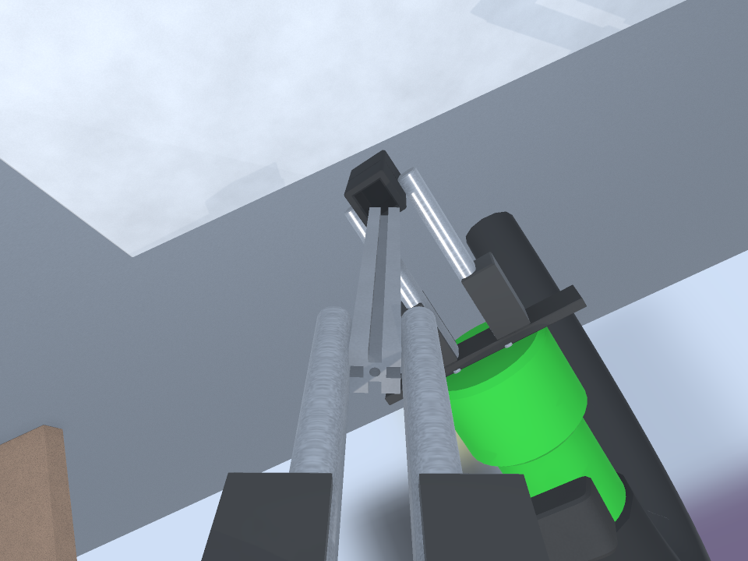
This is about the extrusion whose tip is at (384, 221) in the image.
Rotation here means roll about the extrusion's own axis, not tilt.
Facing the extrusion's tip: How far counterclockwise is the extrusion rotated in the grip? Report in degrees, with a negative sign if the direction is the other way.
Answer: 0

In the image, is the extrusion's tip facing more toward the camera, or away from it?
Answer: Away
